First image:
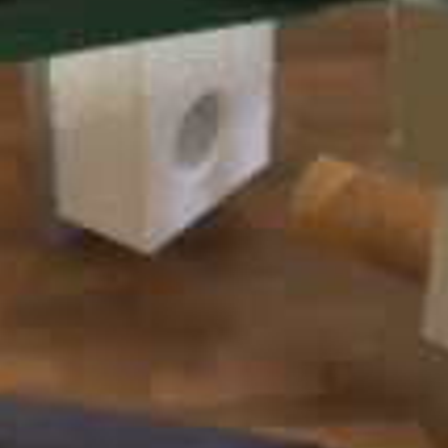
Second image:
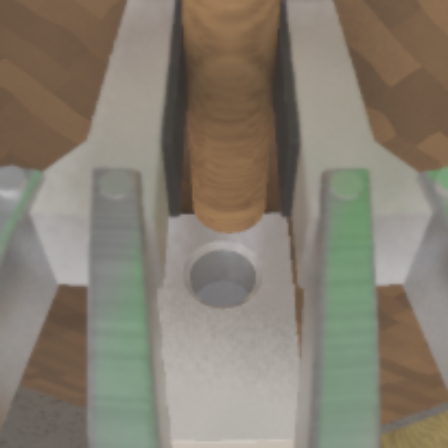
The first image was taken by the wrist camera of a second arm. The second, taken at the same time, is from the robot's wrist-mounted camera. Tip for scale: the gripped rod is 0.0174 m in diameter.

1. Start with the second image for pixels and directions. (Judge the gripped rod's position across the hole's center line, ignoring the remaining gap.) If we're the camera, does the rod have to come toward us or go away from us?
toward us
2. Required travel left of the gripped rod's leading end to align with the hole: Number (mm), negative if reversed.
1.7
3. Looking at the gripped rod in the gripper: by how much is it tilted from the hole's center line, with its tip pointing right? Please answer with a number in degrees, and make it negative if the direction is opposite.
0
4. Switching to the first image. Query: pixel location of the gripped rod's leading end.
(312, 196)
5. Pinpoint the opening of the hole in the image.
(203, 136)
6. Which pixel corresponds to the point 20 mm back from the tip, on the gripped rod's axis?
(402, 229)
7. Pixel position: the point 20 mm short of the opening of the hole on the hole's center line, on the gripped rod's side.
(283, 166)
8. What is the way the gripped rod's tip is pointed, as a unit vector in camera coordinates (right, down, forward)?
[-0.72, -0.34, 0.60]
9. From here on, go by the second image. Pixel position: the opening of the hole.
(222, 273)
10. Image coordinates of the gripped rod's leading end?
(229, 203)
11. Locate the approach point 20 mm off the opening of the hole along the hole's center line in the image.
(222, 233)
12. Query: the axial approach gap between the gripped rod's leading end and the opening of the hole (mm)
28.1 mm
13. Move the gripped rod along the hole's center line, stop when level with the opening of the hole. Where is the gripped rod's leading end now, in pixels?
(229, 263)
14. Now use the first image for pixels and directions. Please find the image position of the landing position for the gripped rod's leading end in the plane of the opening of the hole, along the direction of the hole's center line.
(198, 153)
